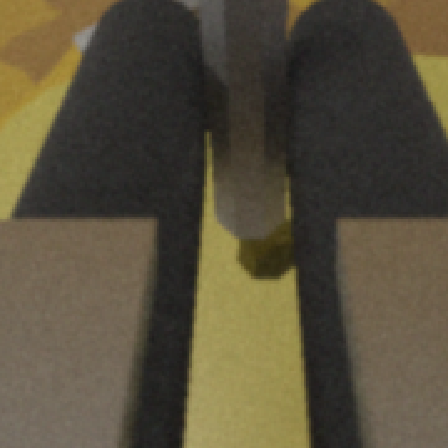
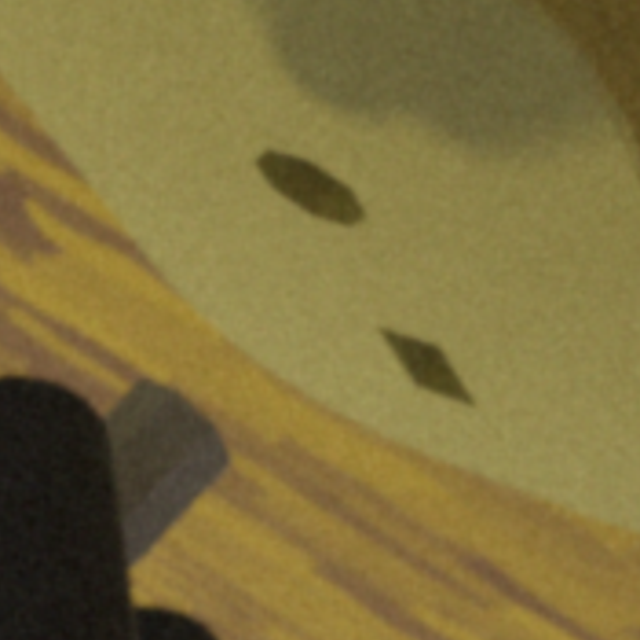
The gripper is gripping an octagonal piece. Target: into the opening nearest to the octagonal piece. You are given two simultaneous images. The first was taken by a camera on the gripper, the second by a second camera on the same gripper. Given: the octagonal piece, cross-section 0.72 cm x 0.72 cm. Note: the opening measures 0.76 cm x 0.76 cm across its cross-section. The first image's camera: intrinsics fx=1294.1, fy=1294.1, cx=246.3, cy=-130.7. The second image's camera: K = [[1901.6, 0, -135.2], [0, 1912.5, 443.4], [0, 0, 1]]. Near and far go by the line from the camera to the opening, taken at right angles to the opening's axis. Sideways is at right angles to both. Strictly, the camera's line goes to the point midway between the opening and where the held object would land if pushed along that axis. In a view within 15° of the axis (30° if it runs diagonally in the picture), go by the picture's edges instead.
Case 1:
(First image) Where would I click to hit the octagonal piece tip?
[250, 205]
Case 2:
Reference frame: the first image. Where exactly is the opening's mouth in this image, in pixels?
[269, 247]
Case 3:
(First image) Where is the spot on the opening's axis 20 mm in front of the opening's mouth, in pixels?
[222, 165]
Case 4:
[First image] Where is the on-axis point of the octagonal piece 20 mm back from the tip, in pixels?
[247, 99]
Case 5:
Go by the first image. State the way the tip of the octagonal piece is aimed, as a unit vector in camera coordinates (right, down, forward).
[0.02, 0.68, 0.74]
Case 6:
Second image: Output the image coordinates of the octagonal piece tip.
[181, 426]
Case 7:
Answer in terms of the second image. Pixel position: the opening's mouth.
[310, 188]
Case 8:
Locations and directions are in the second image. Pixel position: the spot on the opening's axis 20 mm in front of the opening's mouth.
[143, 450]
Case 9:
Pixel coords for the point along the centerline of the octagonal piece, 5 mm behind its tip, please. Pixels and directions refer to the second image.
[126, 484]
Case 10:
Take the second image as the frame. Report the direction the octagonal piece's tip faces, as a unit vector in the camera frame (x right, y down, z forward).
[0.69, -0.67, 0.26]
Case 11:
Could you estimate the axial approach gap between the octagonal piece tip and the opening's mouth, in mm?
18.6
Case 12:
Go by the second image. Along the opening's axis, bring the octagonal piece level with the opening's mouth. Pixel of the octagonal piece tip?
[342, 173]
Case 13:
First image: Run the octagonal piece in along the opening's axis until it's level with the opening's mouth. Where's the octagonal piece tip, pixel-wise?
[293, 280]
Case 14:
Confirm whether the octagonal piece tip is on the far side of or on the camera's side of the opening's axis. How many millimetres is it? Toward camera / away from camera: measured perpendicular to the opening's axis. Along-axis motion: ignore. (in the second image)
4.9 mm to the camera's side
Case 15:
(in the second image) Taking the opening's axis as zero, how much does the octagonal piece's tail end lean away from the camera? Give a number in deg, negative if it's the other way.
-9.6
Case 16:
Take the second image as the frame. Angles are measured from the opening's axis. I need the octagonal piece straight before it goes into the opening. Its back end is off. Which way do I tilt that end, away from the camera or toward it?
Away from the camera.
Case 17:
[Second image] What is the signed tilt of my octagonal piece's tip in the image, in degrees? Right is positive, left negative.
10.6°
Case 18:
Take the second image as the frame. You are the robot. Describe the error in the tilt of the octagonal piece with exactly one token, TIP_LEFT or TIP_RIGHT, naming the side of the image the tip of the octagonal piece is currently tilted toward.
TIP_RIGHT
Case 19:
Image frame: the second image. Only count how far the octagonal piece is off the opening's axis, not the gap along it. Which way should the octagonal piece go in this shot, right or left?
It should go left.
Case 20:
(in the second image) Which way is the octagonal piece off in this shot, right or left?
It's off to the right.
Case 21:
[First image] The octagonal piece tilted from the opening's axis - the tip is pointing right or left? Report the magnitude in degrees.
13.1° left
